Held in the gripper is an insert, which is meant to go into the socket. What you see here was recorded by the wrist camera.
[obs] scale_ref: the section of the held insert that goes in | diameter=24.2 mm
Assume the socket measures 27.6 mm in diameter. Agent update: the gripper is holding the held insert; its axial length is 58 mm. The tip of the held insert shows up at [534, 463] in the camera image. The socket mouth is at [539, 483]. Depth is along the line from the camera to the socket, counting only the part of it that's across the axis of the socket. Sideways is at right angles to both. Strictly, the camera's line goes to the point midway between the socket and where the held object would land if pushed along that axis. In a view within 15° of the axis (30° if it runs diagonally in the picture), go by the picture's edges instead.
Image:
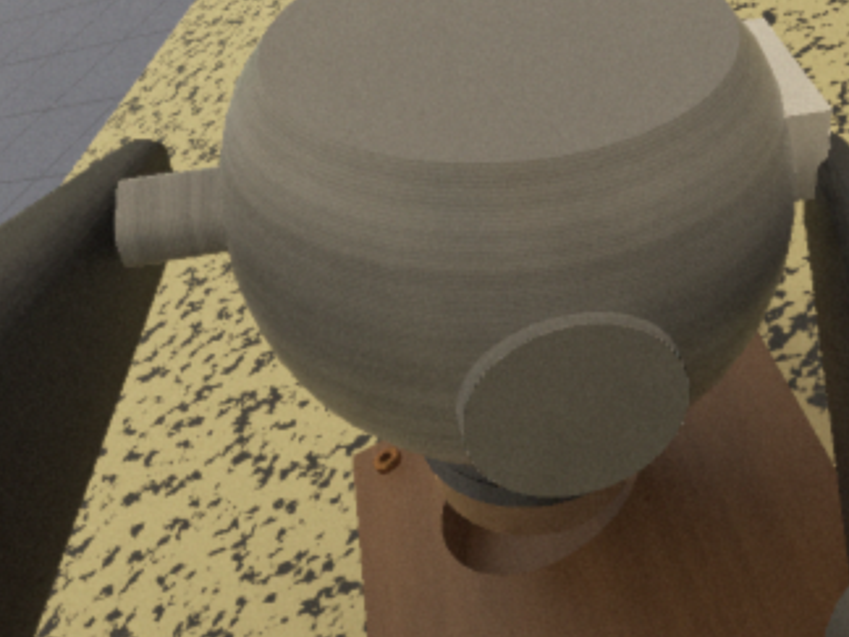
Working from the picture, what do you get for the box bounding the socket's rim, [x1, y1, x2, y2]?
[441, 400, 640, 574]

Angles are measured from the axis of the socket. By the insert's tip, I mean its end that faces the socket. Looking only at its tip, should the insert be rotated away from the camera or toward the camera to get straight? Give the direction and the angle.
Toward the camera, 11°

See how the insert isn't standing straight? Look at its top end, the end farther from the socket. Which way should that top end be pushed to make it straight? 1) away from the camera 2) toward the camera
1

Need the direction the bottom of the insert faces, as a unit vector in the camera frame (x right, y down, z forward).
[0.01, 0.79, 0.61]

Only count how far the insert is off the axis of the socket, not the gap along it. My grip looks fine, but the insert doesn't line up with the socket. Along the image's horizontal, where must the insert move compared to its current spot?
To the left of it.

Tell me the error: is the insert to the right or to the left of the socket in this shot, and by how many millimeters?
To the right, 0.8 millimeters

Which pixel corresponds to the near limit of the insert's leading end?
[571, 528]

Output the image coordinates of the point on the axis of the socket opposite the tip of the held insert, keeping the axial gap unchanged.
[523, 459]

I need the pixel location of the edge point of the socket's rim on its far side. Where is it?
[502, 428]

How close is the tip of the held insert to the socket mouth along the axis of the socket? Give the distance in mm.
4.6 mm

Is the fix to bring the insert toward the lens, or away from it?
Away from the lens, 1.9 mm.

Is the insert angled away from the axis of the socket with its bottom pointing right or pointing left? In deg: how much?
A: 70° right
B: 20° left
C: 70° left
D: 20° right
B

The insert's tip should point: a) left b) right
b

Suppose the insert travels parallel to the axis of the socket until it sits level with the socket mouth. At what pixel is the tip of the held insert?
[550, 487]

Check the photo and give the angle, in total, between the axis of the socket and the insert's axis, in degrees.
23°
